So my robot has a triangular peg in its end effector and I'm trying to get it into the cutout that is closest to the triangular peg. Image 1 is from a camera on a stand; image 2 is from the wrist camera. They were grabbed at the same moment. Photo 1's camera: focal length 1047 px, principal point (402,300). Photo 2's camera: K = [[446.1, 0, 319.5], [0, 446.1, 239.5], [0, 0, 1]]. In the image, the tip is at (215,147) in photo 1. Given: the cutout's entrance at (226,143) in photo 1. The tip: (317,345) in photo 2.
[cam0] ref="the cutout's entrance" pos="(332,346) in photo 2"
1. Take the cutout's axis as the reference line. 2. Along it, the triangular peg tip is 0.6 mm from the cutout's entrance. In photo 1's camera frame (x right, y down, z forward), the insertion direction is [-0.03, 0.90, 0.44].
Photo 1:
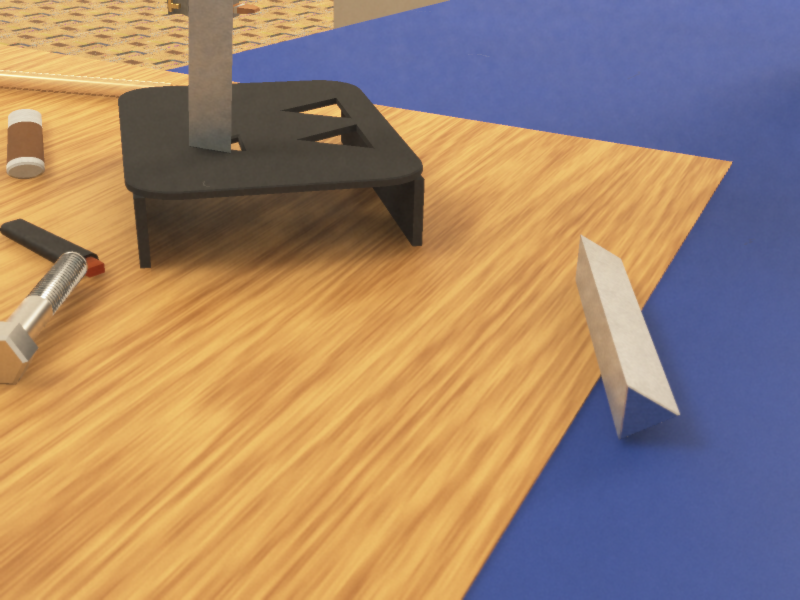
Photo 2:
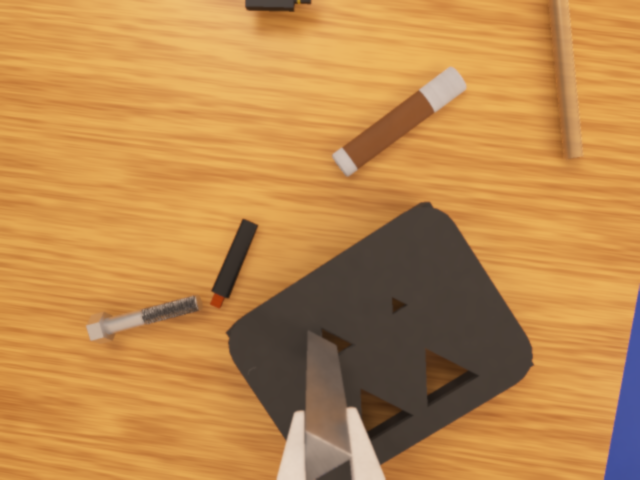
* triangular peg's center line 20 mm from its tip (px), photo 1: (216,80)
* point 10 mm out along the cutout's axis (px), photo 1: (225,111)
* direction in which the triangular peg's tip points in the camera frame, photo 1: [-0.08, 0.91, 0.40]
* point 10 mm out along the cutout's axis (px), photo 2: (332,353)
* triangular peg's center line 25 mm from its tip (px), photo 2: (318,368)
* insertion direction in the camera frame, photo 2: [0.04, -0.07, 1.00]
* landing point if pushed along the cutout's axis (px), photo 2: (317,345)
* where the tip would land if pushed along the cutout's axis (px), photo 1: (216,149)

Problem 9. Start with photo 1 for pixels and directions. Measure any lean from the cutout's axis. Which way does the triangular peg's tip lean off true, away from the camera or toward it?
Toward

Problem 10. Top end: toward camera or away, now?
away

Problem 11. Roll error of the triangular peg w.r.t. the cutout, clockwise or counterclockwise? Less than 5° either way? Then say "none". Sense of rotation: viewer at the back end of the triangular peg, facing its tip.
none

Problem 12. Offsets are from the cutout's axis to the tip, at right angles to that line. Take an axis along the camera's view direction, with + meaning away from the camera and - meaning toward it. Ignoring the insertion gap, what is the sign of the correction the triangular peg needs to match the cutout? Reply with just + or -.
+

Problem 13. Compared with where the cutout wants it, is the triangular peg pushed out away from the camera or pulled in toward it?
Pulled in

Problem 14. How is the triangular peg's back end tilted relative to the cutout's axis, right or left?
right

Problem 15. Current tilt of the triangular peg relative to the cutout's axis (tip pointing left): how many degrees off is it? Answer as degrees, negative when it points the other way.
3
